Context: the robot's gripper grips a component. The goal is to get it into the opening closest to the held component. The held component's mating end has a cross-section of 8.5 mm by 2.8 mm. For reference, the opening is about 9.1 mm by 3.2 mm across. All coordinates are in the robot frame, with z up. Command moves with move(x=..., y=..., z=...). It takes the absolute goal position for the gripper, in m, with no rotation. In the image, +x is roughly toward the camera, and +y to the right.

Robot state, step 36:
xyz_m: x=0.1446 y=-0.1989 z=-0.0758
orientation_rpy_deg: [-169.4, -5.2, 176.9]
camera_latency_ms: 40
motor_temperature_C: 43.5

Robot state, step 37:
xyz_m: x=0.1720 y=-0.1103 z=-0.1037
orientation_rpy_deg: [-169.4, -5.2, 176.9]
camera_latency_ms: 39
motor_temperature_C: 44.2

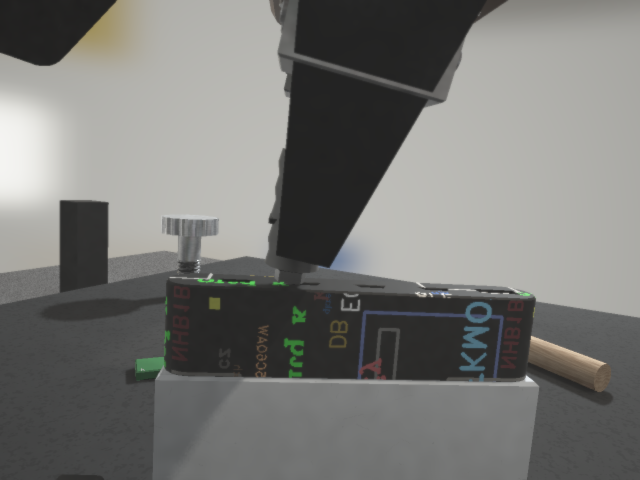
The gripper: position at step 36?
x=0.1446 y=-0.1989 z=-0.0758

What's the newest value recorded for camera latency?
39 ms

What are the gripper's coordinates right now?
x=0.1720 y=-0.1103 z=-0.1037
